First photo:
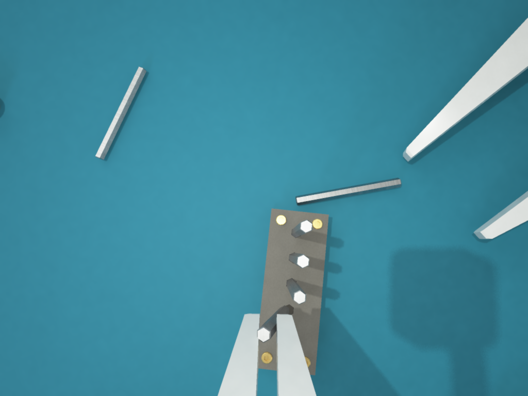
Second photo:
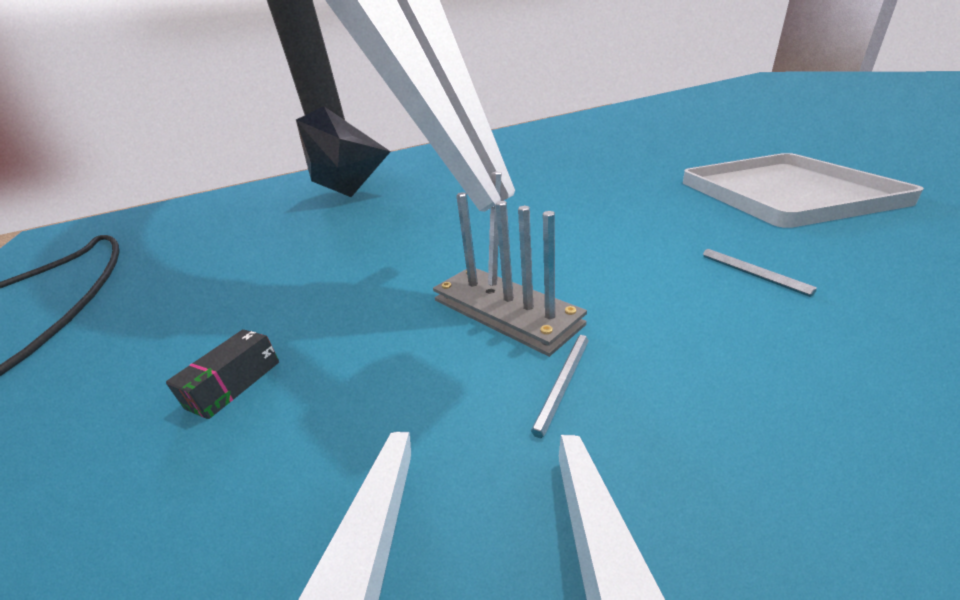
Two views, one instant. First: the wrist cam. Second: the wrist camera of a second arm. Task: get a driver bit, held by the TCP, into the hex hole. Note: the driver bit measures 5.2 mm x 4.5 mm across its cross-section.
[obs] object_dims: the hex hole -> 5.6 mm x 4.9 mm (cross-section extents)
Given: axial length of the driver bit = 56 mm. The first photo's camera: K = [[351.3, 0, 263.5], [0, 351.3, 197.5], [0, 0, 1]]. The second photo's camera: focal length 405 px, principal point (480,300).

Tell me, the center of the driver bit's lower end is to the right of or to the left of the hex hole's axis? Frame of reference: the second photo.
Right

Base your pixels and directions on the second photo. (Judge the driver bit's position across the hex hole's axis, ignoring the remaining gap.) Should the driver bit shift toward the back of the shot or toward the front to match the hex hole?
Toward the front

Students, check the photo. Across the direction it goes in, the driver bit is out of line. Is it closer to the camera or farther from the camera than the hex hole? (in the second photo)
Farther

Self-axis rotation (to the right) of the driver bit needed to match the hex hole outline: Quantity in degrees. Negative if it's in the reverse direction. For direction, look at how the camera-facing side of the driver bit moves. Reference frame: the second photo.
-5

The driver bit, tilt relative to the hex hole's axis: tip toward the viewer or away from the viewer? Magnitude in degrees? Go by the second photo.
Toward, 6°

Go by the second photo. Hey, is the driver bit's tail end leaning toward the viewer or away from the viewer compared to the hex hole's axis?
Away

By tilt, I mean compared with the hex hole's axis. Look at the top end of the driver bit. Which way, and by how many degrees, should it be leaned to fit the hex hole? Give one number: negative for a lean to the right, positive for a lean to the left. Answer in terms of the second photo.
+7°

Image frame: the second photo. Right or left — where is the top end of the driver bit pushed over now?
It is pushed over to the right.

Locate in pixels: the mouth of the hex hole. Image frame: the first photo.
(288,310)

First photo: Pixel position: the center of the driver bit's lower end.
(284,310)

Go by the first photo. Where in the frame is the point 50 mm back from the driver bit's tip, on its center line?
(266,331)

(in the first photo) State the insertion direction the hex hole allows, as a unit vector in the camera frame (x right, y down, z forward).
[0.02, 0.14, 0.99]

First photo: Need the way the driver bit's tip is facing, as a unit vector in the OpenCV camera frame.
[0.18, 0.17, 0.97]

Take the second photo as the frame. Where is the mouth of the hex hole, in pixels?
(490,291)

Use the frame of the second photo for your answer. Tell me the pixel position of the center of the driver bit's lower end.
(492,284)

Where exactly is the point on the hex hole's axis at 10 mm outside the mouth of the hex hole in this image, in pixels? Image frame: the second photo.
(488,274)

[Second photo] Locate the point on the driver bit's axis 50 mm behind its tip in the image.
(496,186)

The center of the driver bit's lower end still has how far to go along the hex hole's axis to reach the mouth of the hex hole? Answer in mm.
3 mm

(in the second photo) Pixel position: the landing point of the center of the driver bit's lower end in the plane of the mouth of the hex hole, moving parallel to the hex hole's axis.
(493,289)

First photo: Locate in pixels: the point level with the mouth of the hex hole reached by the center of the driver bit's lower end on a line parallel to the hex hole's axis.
(284,309)

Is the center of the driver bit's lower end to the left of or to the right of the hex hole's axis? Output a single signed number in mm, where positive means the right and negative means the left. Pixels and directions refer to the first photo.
-2

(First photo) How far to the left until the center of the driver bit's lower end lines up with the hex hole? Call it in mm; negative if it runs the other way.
-2

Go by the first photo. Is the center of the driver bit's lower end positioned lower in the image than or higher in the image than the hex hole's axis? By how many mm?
0 mm

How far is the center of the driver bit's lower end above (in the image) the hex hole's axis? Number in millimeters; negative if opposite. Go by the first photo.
0
